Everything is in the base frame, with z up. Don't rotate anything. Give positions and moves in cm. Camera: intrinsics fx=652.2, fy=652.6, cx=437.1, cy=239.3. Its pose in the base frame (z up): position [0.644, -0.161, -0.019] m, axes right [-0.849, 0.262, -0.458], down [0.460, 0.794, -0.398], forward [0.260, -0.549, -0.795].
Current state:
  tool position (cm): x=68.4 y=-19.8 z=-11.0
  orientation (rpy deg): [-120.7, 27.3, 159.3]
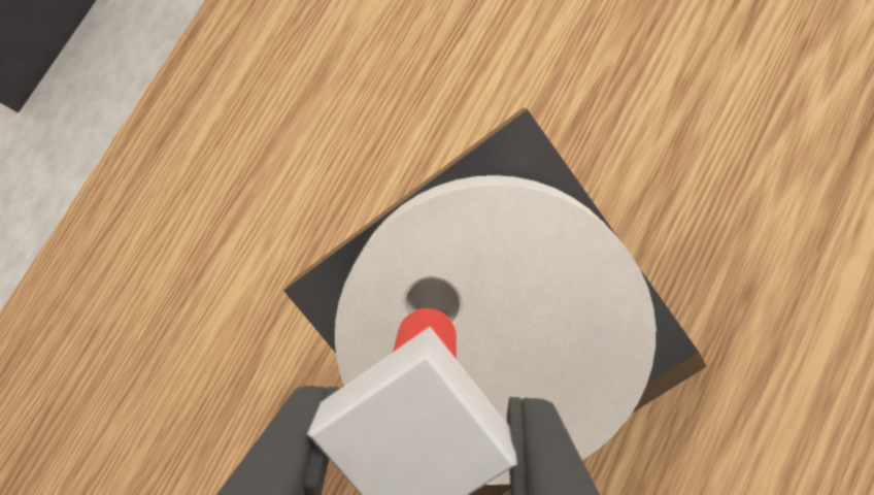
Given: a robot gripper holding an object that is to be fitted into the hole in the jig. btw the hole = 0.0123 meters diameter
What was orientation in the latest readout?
[-120.7, 27.3, 159.3]
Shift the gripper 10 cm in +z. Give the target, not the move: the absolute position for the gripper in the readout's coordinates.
x=68.4 y=-19.8 z=-1.0
